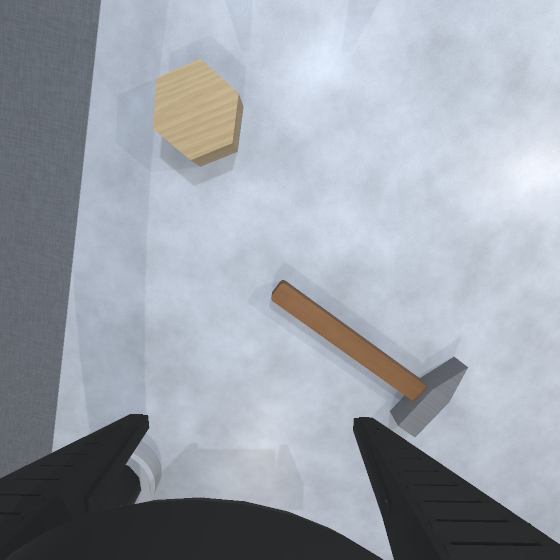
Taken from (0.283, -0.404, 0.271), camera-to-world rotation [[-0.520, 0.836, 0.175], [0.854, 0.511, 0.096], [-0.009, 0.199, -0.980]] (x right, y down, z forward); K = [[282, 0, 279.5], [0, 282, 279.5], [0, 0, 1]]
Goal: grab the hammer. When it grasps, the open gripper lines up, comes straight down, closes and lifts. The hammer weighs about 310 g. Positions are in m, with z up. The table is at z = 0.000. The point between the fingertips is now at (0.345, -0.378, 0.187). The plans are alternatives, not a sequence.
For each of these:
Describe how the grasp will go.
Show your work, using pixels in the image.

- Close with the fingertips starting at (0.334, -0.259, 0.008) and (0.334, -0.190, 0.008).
Open fingertips: (380, 344) and (436, 377)
Their height above the table: 0.008 m
Way in: a finger hits the hammer at (445, 384).
Answer: A finger hits the hammer on the way in.

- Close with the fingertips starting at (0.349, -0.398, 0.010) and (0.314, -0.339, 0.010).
Open fingertips: (251, 286) and (323, 286)
Their height above the table: 0.010 m
Way in: clear.
The fingers overlap it by 0.007 m from their tips.
They meet a corner or a slope.
That's too steep for friction to hold.
Answer: It slips out as the fingers close.

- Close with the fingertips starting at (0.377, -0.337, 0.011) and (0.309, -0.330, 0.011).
Open fingertips: (290, 341) and (335, 287)
Their height above the table: 0.011 m
Way in: clear.
The fingers overlap it by 0.006 m from their tips.
Width at the pads: 0.019 m
Once gripped, the pads press on it head-on.
Weight: about 310 g
Center of mass: (416, 392), 0.136 m horizontally from the middle of where it's gripped
That's more twist than the pads can resist.
Answer: It swings in the fingers, since they grip too far from its center of mass.

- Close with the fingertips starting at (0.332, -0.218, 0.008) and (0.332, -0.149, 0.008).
Open fingertips: (414, 362) and (468, 395)
Their height above the table: 0.008 m
Way in: clear.
The fingers overlap it by 0.015 m from their tips.
Width at the pads: 0.016 m
Once gripped, the pads press on it about 15° from head-on.
Weight: about 310 g
Center of mass: (416, 392), 0.029 m horizontally from the middle of where it's gripped
The pads can hold that.
Answer: It's held firmly, and lifts cleanly.
